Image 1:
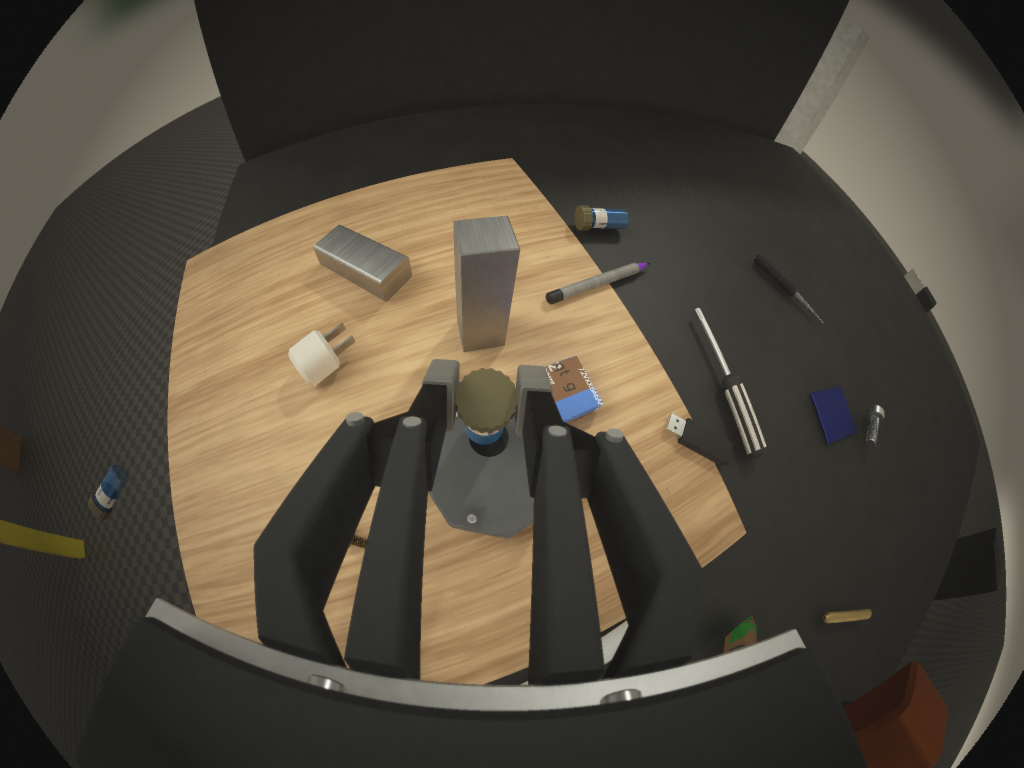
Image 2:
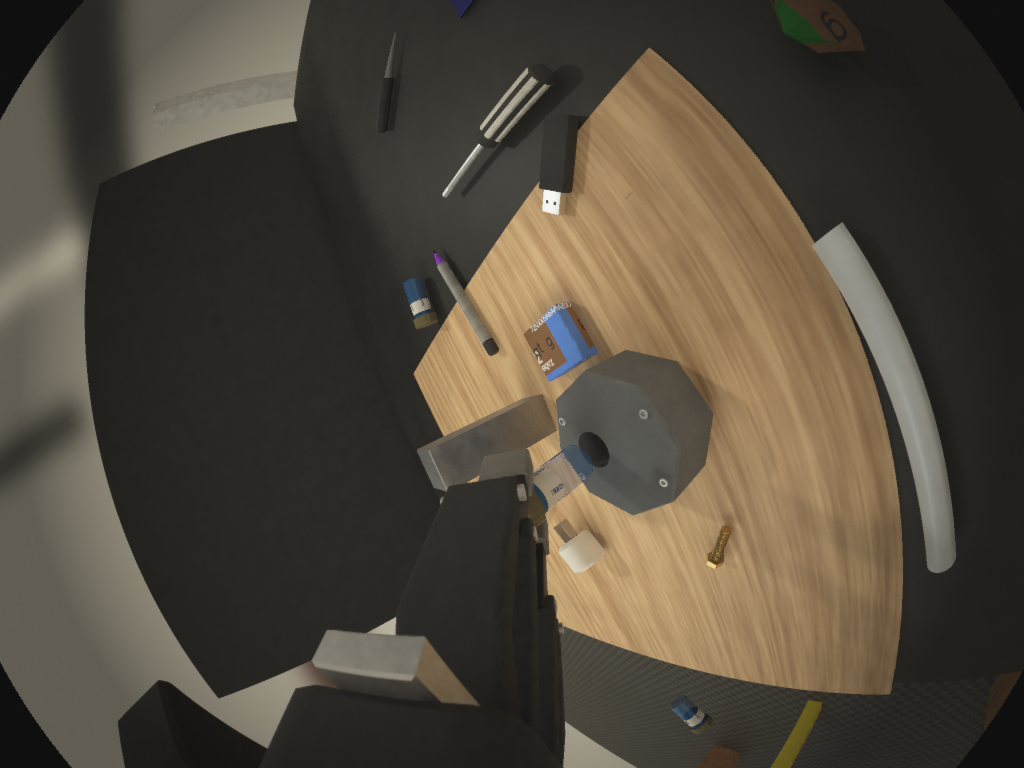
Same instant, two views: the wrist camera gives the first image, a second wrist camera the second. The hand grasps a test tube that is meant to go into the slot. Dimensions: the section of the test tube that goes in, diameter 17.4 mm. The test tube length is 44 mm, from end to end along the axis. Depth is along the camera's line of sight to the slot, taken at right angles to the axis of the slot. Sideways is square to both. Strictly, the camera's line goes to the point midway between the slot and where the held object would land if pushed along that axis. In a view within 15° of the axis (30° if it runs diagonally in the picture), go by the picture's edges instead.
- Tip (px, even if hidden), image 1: [484, 426]
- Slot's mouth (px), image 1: [488, 437]
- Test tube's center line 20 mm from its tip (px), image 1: [485, 415]
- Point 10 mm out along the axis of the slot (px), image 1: [489, 431]
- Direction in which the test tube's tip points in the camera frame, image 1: [-0.10, 0.32, 0.94]
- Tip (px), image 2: [579, 460]
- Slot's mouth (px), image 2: [593, 450]
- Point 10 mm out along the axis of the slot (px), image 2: [579, 459]
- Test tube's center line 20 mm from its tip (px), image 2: [551, 482]
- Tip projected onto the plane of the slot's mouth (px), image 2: [589, 453]
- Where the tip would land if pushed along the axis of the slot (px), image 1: [483, 431]
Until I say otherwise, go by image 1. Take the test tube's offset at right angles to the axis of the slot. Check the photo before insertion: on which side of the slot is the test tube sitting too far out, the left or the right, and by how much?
The left, 2.6 mm
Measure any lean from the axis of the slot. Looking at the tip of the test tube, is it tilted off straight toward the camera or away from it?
Away
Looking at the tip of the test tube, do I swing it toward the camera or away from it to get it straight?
Toward
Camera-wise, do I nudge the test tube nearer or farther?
nearer
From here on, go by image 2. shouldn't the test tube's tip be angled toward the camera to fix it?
yes
